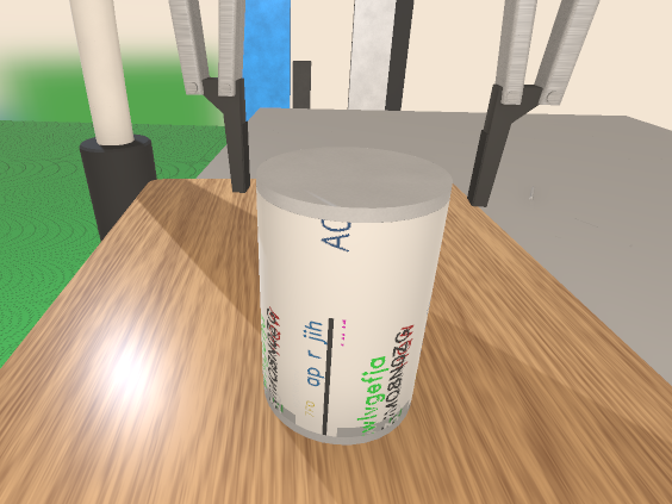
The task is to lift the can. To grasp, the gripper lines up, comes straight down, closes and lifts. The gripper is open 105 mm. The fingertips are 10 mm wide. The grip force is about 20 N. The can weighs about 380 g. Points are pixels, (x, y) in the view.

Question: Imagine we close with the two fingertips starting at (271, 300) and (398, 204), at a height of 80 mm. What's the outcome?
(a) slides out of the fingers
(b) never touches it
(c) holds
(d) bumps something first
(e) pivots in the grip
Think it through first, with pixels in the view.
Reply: Way in: clear.
The fingers overlap it by 30 mm from their tips.
Width at the pads: 73 mm
Once gripped, the pads press on it head-on.
Weight: about 380 g
Center of mass: (343, 291), 2 mm horizontally from the middle of where it's gripped
The pads can hold that.
Answer: c
